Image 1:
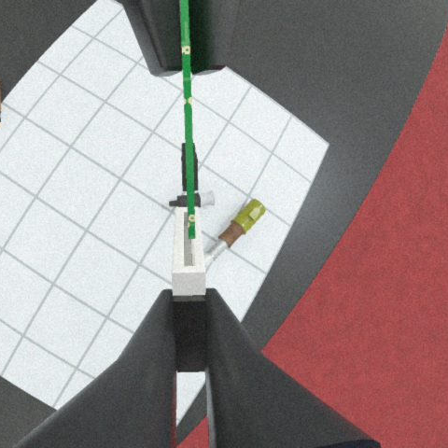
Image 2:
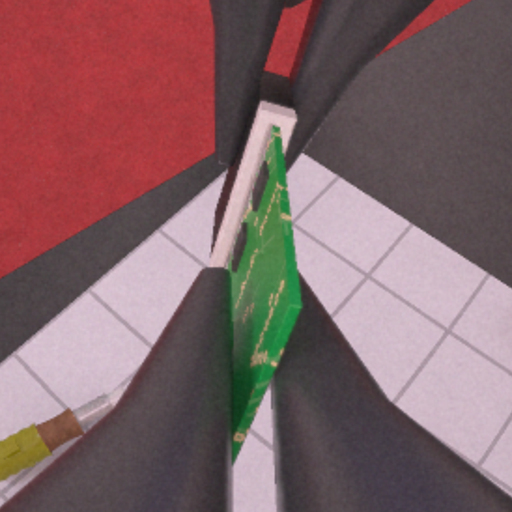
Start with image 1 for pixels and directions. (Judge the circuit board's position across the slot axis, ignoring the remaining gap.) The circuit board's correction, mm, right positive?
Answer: -1.0 mm
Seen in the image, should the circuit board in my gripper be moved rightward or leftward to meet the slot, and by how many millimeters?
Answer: Leftward, 1.0 mm
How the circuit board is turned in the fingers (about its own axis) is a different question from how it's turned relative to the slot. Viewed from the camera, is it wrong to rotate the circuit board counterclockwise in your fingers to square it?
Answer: No
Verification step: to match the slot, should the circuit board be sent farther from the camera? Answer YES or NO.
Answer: YES
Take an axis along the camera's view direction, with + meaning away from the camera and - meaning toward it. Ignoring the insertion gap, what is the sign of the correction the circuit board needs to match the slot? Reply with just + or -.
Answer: +
